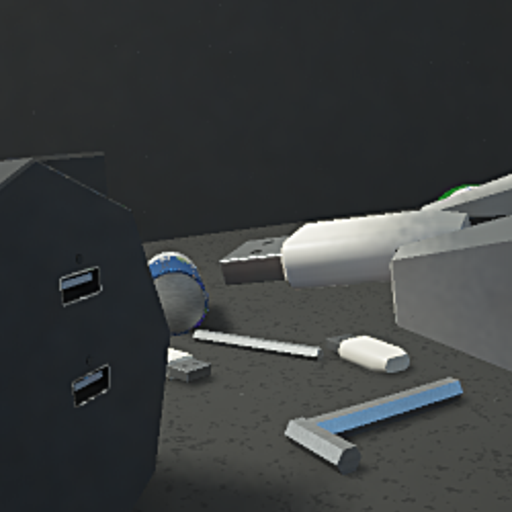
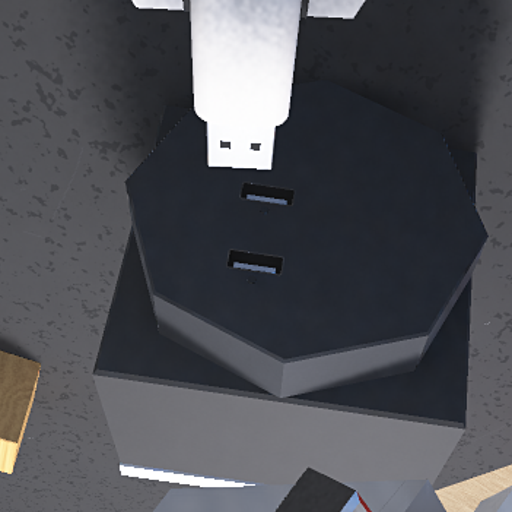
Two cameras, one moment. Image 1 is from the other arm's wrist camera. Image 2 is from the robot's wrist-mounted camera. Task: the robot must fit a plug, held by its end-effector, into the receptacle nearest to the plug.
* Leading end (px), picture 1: (236, 262)
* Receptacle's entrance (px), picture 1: (81, 285)
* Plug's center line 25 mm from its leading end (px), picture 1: (372, 248)
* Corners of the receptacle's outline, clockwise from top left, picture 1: (60, 279), (97, 267), (100, 290), (63, 304)
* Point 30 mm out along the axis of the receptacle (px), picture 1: (220, 289)
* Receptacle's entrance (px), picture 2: (255, 262)
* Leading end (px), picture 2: (239, 158)
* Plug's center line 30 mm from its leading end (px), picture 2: (245, 10)
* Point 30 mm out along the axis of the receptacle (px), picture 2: (259, 153)
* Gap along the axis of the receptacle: 32.0 mm
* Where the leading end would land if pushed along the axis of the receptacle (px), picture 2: (238, 274)
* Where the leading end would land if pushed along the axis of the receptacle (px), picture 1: (88, 261)

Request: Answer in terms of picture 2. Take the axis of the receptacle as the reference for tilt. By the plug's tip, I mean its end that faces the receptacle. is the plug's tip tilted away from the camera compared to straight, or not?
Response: yes

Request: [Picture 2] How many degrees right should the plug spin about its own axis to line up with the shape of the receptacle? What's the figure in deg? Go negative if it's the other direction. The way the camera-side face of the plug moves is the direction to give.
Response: -8

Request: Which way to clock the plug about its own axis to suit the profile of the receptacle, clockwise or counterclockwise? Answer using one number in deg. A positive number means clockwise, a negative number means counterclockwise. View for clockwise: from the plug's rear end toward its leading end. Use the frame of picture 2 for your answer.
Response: 8

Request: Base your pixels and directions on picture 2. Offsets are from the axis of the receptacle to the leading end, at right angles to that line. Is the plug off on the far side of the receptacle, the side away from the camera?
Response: No

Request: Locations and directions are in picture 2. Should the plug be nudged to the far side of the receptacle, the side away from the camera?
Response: Yes

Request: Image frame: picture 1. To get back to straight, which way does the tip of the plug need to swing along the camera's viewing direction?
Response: Toward the camera

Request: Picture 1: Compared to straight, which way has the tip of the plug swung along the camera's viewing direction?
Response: Away from the camera

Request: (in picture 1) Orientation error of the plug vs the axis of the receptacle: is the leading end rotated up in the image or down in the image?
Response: Down

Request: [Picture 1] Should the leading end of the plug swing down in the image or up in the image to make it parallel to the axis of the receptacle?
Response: Up

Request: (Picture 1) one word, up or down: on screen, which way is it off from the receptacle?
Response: up

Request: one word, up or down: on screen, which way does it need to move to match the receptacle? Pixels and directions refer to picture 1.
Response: down
